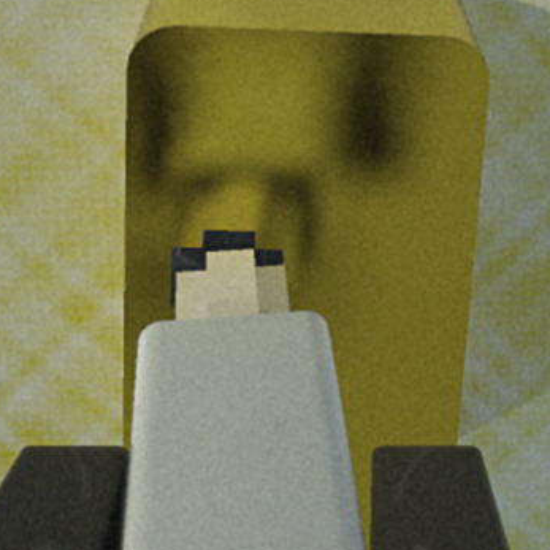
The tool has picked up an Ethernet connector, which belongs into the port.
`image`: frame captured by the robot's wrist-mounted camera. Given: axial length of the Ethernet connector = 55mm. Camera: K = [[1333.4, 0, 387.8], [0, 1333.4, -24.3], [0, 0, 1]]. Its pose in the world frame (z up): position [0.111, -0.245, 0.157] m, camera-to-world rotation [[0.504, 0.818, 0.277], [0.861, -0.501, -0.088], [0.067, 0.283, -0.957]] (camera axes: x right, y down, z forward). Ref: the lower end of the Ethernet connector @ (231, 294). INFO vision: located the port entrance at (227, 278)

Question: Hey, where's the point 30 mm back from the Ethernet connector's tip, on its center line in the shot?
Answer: (240, 470)
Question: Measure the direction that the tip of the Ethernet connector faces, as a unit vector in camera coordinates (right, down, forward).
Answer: [-0.14, -0.29, 0.95]
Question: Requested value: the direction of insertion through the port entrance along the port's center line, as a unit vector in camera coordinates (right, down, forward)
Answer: [-0.07, -0.28, 0.96]
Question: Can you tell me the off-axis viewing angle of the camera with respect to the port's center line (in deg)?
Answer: 29°
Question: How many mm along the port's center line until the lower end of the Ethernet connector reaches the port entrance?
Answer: 1.9 mm
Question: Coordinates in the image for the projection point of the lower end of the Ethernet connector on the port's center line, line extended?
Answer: (226, 287)
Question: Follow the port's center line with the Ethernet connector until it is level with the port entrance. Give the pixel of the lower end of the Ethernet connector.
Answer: (232, 285)
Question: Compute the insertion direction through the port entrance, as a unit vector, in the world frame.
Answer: [0.00, 0.00, -1.00]
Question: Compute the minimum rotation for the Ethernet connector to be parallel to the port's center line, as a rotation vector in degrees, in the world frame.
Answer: [3, -3, 0]
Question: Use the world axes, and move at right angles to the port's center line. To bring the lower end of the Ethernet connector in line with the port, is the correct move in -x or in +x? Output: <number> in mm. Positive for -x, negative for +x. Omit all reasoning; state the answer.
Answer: 1.1
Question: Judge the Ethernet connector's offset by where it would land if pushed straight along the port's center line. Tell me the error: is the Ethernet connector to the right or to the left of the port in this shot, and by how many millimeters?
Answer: To the right, 0.6 millimeters
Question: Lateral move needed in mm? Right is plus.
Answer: -0.6 mm
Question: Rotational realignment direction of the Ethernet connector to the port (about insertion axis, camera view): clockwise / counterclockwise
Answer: clockwise
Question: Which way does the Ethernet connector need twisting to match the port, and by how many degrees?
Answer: Clockwise, 4°
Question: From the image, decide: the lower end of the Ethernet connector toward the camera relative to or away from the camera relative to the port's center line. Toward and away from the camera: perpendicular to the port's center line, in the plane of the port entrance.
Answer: away
